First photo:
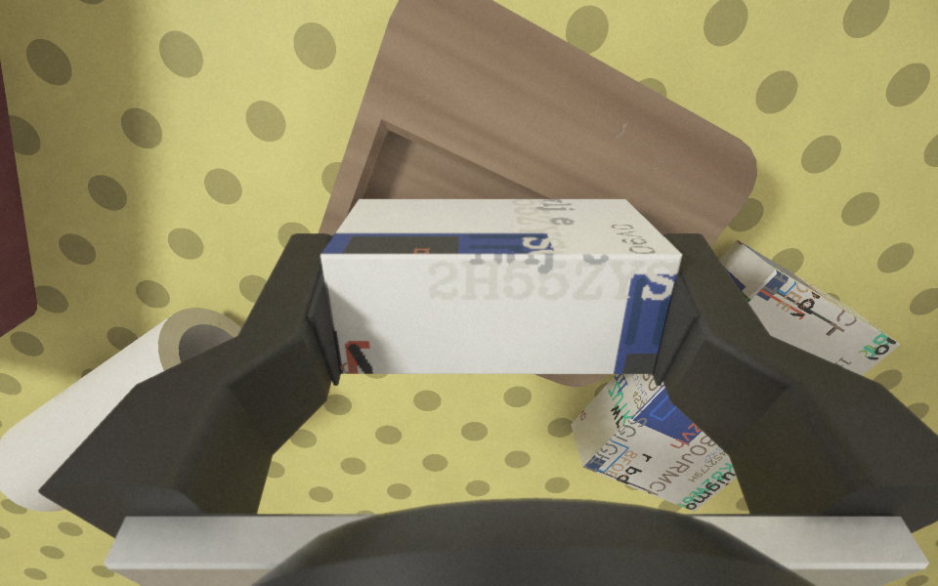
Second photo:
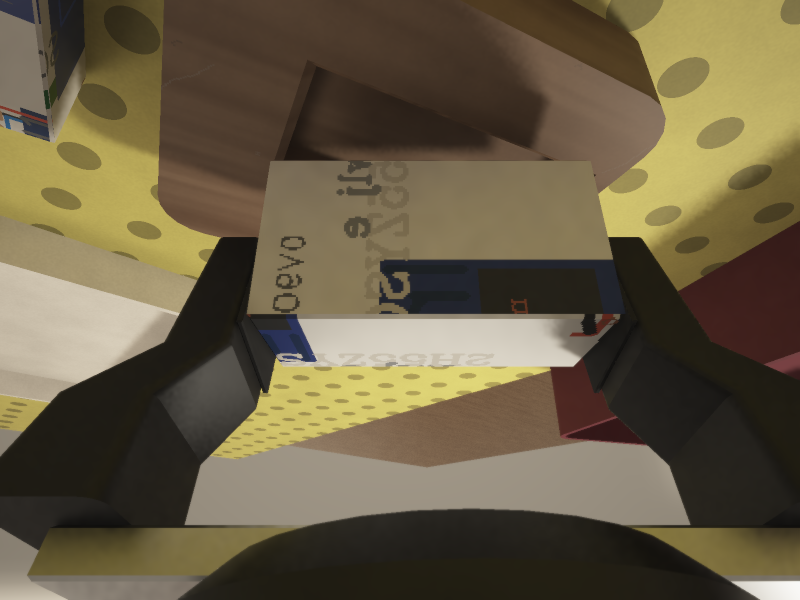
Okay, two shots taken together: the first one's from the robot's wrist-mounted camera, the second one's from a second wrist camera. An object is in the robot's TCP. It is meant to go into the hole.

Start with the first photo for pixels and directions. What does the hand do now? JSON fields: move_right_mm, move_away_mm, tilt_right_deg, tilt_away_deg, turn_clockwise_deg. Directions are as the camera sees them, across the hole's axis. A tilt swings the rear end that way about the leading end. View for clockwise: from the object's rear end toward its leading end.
{"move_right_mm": -1.5, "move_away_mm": -1.0, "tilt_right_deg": 0, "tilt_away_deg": 2, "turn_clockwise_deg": 25}
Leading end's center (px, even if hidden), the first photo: (490, 249)
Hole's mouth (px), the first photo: (482, 233)
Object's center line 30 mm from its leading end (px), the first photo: (498, 314)
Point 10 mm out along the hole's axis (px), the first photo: (484, 249)
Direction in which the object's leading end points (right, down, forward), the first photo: [0.00, -0.47, 0.88]
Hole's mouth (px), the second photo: (433, 173)
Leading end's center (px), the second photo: (427, 200)
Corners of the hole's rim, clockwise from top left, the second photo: (315, 73), (582, 177), (511, 239), (281, 168)
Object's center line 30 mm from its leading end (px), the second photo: (431, 335)
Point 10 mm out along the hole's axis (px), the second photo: (434, 210)
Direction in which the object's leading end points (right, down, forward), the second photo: [0.00, -0.90, 0.44]
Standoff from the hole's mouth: 8.0 mm
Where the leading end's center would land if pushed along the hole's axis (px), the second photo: (426, 170)
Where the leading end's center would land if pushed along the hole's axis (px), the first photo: (489, 235)
